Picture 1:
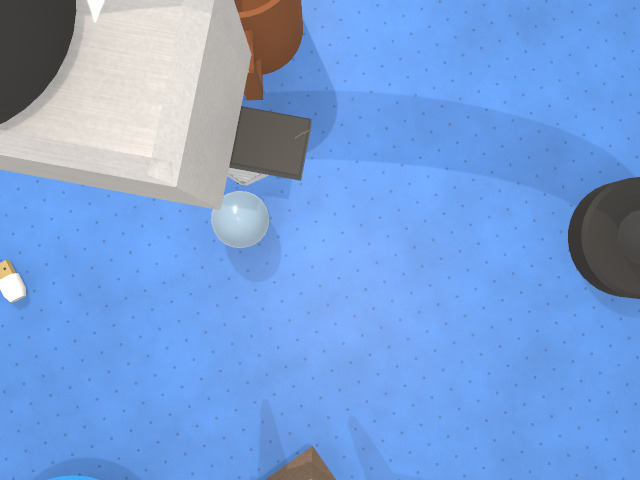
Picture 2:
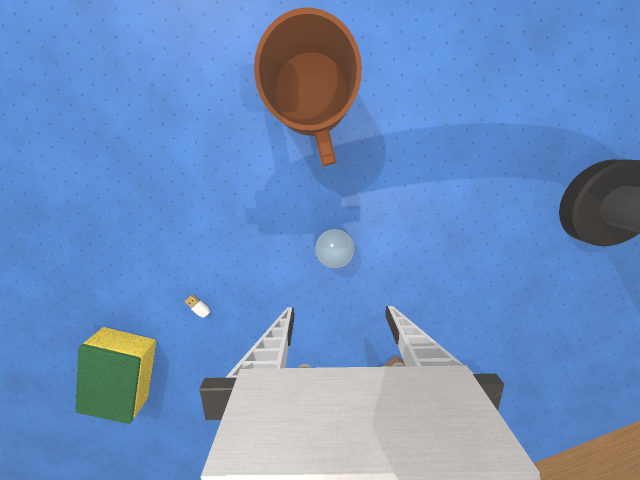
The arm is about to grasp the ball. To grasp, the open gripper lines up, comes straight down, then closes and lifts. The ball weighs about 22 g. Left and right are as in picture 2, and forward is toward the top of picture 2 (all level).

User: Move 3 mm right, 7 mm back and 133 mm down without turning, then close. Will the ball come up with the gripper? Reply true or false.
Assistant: true

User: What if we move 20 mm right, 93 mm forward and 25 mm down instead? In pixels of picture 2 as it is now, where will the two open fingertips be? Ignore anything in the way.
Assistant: (328, 146) and (422, 144)

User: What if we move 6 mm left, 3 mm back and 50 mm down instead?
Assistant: (292, 279) and (362, 278)

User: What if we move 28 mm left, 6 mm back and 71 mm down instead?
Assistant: (268, 272) and (332, 270)

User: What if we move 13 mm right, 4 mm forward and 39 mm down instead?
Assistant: (316, 277) and (391, 276)
